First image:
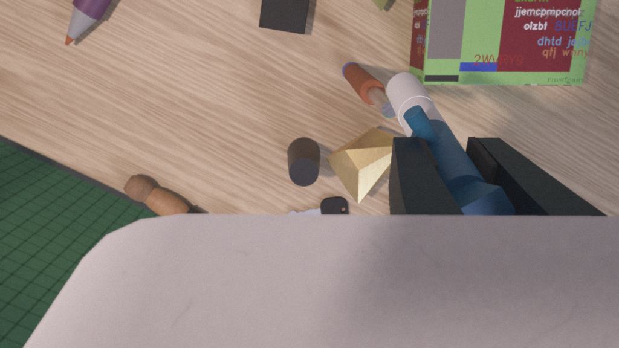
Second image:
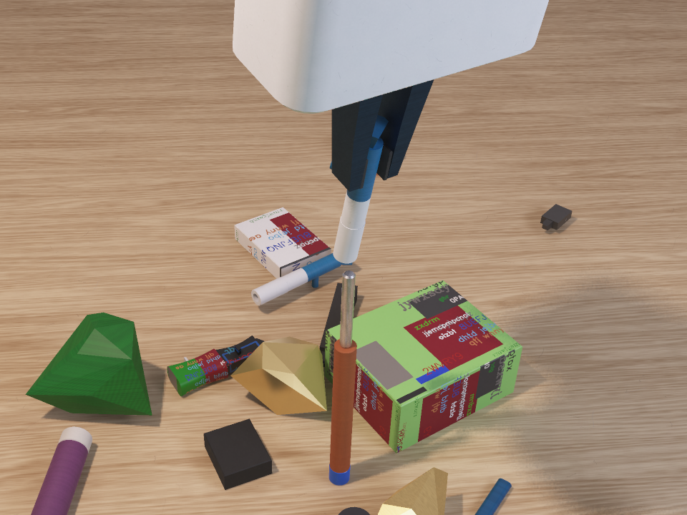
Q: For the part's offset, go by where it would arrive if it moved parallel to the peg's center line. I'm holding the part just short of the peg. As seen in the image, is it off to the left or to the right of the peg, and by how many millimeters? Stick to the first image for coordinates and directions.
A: To the right, 3.4 mm

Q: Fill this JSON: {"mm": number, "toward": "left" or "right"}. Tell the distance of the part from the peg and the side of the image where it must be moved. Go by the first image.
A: {"mm": 3.4, "toward": "left"}

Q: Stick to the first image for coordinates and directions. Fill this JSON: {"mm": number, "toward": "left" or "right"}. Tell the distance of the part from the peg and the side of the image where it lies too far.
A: {"mm": 3.4, "toward": "right"}

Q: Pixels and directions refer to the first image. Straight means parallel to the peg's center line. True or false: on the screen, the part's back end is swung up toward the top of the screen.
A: False

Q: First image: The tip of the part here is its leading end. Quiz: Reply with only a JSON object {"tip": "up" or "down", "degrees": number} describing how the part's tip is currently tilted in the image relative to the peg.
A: {"tip": "up", "degrees": 11.7}

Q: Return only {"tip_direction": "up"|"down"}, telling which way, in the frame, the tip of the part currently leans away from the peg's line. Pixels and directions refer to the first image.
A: {"tip_direction": "up"}

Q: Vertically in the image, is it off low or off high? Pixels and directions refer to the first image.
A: High

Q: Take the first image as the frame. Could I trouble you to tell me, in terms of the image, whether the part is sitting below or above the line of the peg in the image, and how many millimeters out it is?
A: Above, 8.5 mm

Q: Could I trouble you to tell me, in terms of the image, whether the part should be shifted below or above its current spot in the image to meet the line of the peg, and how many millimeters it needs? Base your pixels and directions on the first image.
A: Below, 8.5 mm
